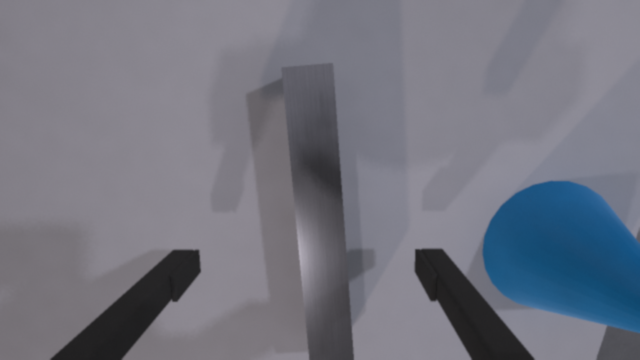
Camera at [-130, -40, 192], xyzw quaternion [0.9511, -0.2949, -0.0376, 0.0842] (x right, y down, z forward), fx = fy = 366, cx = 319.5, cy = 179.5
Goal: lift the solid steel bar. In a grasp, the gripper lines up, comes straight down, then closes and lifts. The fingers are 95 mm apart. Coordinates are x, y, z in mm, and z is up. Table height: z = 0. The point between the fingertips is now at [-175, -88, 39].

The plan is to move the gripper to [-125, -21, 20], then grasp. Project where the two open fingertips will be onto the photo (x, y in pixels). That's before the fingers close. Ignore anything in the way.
[209, 71] and [419, 68]

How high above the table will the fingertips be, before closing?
20 mm

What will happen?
It swings in the fingers, since they grip too far from its center of mass.

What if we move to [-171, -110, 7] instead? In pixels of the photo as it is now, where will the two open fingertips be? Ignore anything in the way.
[251, 266] and [428, 265]

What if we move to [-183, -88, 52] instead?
[172, 284] and [404, 284]

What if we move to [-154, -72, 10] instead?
[232, 192] and [418, 191]
